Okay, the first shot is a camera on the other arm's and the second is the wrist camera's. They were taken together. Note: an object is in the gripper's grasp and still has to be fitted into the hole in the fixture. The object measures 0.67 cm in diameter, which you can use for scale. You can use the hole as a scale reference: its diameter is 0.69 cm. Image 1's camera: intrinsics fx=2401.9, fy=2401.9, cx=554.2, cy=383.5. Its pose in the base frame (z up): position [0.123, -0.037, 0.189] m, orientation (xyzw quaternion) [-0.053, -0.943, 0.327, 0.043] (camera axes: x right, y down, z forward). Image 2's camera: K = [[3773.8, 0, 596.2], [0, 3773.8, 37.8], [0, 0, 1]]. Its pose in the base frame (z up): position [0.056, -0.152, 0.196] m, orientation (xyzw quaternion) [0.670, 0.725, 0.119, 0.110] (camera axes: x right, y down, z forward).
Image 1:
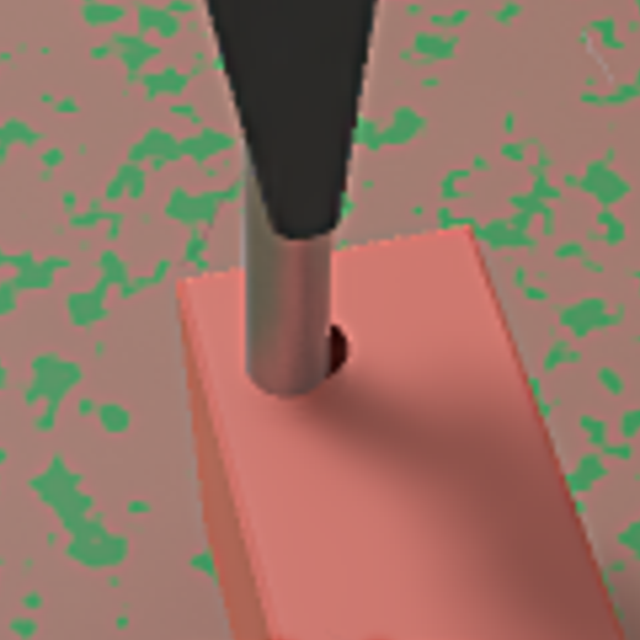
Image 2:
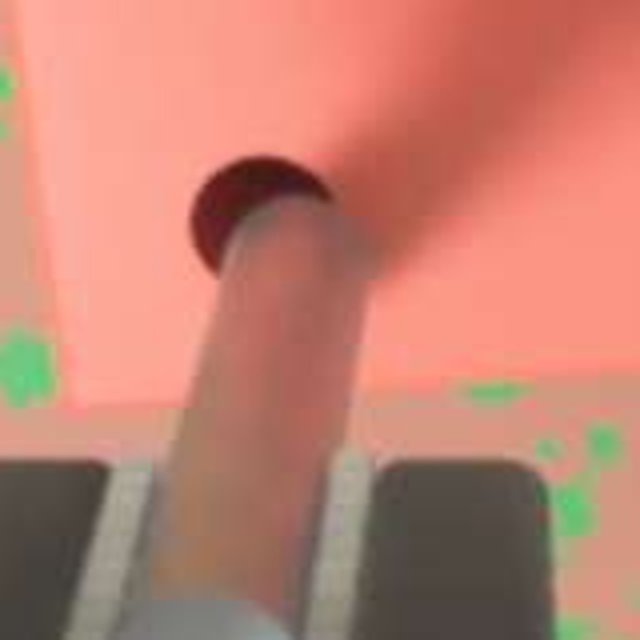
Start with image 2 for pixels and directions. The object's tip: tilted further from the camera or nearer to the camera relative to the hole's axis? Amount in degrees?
3° further
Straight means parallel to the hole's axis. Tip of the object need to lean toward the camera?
Yes
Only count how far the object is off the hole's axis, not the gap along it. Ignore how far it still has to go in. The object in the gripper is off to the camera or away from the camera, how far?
Away from the camera, 1.5 mm.
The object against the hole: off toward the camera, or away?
away
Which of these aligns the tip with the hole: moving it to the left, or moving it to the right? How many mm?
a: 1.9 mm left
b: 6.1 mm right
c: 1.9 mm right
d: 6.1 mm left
a
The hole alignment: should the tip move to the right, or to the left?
Left
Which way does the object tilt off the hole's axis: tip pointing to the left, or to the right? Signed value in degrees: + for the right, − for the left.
1
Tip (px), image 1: x=286, y=364
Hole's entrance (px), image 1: x=306, y=349
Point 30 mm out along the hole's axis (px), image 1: x=292, y=85
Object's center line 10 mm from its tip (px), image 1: x=287, y=283
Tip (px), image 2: x=300, y=266
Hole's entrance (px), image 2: x=265, y=226
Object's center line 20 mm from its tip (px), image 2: x=262, y=431
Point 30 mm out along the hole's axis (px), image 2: x=198, y=518
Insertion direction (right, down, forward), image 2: [0.00, -0.32, 0.95]
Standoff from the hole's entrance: 0.3 mm
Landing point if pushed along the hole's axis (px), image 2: x=300, y=264
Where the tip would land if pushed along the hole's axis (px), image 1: x=287, y=366
